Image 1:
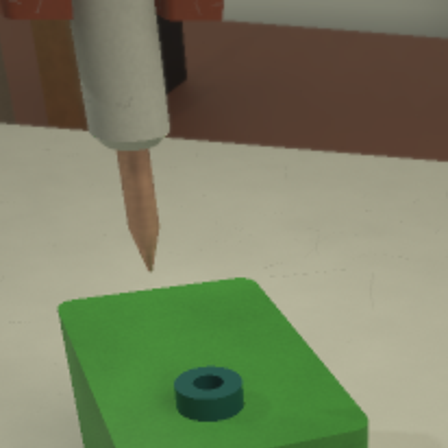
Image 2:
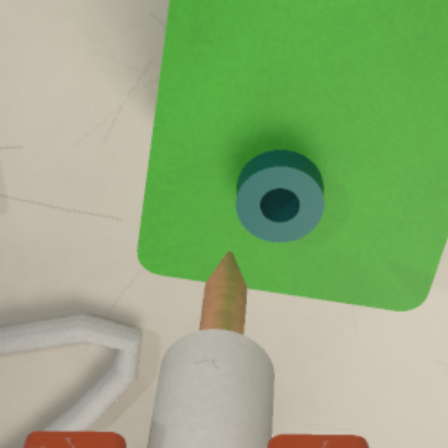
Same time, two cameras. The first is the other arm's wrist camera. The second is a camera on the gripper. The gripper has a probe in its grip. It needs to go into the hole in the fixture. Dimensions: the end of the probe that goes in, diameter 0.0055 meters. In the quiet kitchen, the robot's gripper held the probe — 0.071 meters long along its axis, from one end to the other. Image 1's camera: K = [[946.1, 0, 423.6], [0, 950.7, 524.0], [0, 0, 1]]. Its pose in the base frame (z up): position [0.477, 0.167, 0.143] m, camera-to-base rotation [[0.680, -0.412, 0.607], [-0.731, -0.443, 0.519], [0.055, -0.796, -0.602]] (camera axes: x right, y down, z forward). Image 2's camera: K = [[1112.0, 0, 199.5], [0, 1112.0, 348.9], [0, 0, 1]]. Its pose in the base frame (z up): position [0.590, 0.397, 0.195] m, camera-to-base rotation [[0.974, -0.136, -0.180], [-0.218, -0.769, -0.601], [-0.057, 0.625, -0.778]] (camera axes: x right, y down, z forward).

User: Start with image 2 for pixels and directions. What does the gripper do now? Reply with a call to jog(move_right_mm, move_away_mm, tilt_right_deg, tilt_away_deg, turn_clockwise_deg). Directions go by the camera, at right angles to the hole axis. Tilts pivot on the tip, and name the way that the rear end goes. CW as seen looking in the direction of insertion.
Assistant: jog(6.9, 5.9, 1, 0, 0)
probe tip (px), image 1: [150, 270]
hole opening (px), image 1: [208, 382]
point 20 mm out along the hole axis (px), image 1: [199, 287]
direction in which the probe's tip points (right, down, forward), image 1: [-0.04, 0.79, 0.61]
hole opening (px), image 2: [279, 205]
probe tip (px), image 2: [229, 253]
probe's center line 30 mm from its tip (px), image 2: [214, 402]
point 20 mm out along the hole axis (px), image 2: [279, 281]
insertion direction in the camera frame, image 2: [0.06, -0.63, 0.78]
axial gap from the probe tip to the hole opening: 22.3 mm
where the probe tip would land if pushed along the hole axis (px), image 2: [235, 170]
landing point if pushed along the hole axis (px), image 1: [163, 377]
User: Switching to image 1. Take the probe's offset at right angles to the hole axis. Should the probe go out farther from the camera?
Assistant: No
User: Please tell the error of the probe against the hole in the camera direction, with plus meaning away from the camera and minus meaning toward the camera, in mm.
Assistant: +3.1 mm
